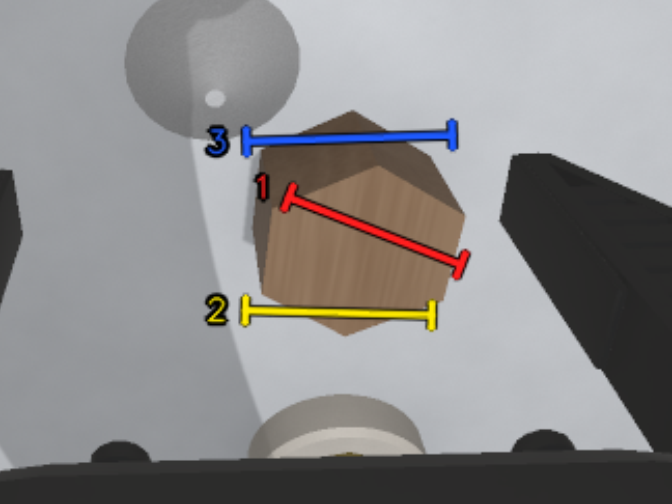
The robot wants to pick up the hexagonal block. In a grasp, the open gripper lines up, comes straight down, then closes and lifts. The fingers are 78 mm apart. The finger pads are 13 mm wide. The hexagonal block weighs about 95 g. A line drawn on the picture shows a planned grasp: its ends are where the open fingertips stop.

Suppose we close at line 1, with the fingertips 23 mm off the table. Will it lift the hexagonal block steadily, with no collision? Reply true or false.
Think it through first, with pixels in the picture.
Open fingertips: [288, 197] and [460, 264]
Way in: a finger hits the hexagonal block at [300, 209].
Answer: false
